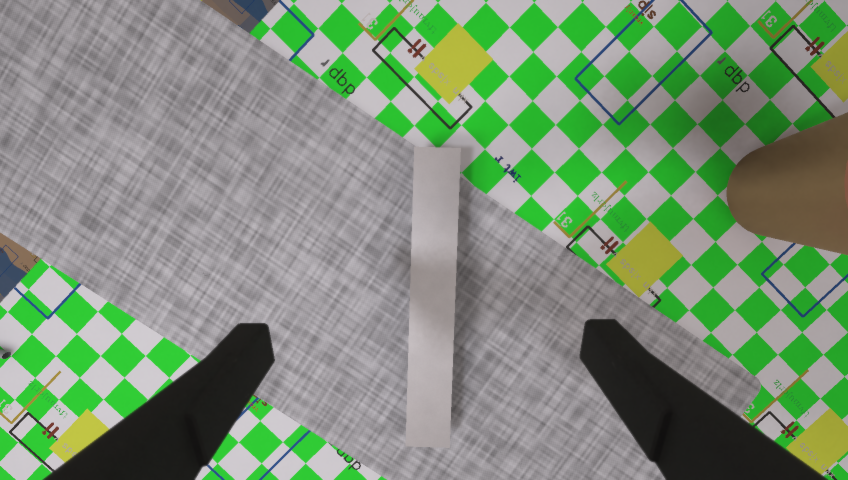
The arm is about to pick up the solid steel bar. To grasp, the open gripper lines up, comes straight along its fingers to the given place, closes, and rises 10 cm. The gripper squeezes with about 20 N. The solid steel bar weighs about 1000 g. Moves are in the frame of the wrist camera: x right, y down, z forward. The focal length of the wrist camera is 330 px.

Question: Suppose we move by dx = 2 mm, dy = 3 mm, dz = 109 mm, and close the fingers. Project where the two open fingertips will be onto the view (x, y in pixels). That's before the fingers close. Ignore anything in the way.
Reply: (349, 297) and (508, 295)

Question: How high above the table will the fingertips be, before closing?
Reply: 10 mm

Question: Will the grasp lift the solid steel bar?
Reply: Yes

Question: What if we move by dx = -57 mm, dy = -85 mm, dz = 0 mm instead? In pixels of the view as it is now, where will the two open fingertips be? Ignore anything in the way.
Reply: (108, 98) and (417, 94)
